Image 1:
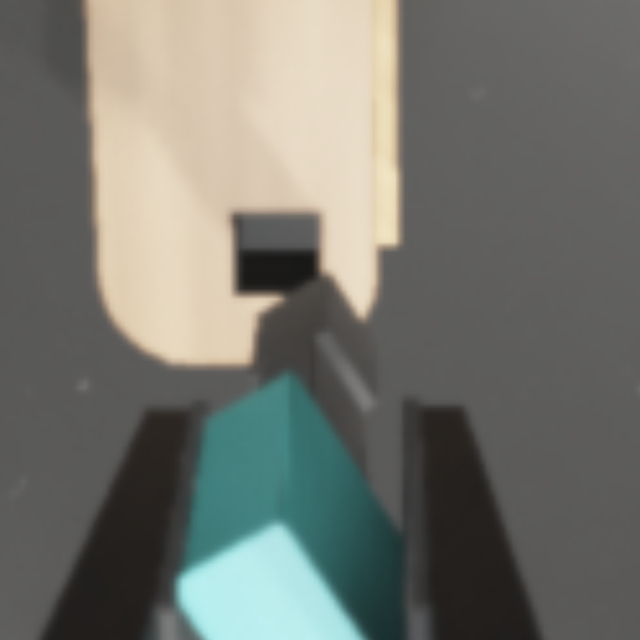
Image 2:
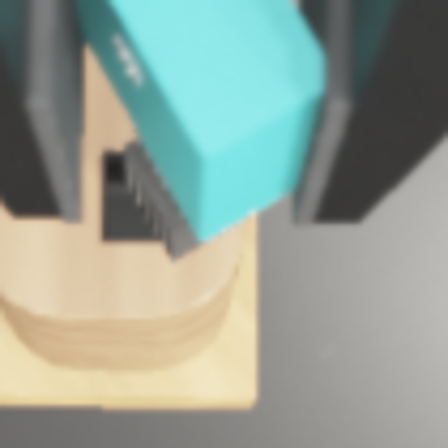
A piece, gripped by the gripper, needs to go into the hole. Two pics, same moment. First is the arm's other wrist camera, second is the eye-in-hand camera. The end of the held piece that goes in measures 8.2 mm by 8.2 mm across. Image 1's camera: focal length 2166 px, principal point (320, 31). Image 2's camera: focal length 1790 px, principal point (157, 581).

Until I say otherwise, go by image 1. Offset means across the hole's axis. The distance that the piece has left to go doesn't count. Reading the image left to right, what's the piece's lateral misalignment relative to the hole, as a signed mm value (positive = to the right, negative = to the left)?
+4.1 mm
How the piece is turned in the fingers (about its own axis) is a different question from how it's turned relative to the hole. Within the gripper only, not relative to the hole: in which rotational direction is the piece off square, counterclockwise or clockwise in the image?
Counterclockwise
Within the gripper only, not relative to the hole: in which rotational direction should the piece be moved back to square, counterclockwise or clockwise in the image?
Clockwise
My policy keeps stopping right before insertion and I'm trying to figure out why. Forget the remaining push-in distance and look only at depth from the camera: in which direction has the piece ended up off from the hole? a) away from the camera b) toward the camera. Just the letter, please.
a
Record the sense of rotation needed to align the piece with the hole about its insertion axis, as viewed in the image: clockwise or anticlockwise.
clockwise
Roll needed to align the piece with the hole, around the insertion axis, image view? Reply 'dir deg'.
cw 31
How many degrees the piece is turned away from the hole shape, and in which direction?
31° counterclockwise
